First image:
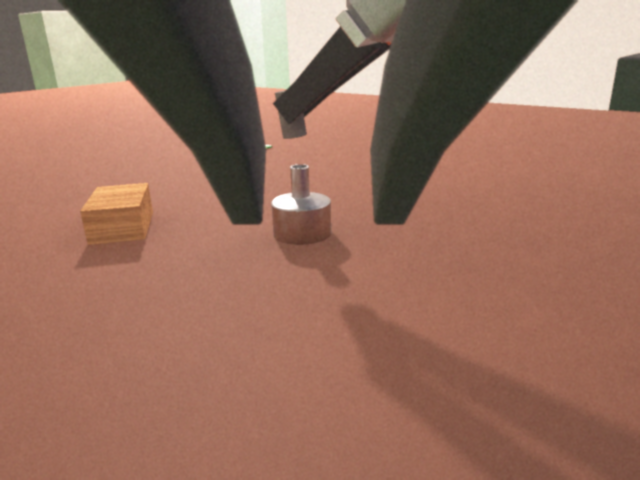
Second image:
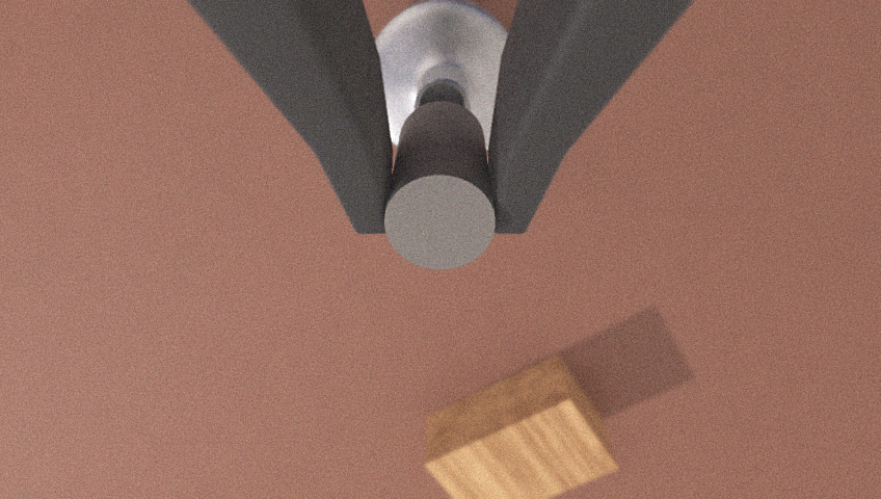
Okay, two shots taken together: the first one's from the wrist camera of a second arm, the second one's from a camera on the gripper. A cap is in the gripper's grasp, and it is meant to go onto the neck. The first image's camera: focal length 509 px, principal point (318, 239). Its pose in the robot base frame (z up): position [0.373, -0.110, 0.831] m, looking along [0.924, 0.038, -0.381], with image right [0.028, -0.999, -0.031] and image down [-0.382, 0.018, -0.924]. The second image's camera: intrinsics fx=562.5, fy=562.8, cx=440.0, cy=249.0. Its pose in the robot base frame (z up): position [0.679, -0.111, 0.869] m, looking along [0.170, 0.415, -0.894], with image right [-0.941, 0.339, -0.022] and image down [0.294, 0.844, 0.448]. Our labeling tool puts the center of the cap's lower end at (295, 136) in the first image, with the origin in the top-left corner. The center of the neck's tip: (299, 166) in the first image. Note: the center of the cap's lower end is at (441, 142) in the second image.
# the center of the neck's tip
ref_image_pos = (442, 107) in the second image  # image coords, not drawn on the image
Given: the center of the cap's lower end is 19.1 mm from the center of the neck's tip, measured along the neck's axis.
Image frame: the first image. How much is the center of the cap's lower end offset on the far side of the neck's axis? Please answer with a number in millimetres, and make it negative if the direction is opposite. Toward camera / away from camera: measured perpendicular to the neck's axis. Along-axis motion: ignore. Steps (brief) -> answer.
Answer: The first image: leading end at (295, 136), neck at (299, 166)
The second image: leading end at (441, 142), neck at (442, 107)
Let g be the gap along the axis, d the offset away from the first image's camera, and s the offset to the right in the first image
s ≈ -1.8 mm
In the first image it looks 18.6 mm out along the axis: 0.97 g + 0.25 d = 18.6
In the second image it looks 0.5 mm across the axis (right is positive): -0.87 d - 0.48 s = 0.5
Solving: g = 19.1 mm, d = 0.4 mm
So: +0.4
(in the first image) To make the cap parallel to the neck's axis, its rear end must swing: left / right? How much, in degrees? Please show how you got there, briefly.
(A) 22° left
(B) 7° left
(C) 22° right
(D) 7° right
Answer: Leading end at (295, 136)
10 mm back along its center line: (292, 120)
If it were straight, that would be at (294, 120)
The difference has a component of 2.1 px left
At about 1.62 px/mm, that's 2.1 / 1.62 = 1.3 mm
Its rear end leans asin(1.3 / 10) = 7° that way, so its leading end points right
So: D
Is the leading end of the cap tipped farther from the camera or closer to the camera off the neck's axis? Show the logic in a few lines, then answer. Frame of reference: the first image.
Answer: If it were straight, the cap would be seen about 79° from end-on
It's seen about 82° from end-on
Its rear end leans 82 - 79 = 3° farther from the camera, so its leading end points closer to the camera
So: closer
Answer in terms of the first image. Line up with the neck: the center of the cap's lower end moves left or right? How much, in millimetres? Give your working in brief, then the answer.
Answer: Leading end at (295, 136), neck at (299, 166)
Gap along the axis ≈ 19.1 mm
Pushed straight on, it lands at (296, 166)
Its miss has a component of 2.9 px left
Scale that way ≈ 1.57 px/mm
Offset = 2.9 / 1.57 = 1.8 mm
So: right, 1.8 mm
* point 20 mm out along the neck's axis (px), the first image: (297, 135)
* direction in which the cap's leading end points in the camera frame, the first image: [0.16, 0.93, 0.34]
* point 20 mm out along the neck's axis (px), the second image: (439, 133)
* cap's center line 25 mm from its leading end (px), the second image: (440, 213)
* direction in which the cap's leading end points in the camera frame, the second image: [0.01, -0.57, 0.82]
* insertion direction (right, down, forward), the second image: [0.02, -0.45, 0.89]
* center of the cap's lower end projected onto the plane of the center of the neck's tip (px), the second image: (443, 116)
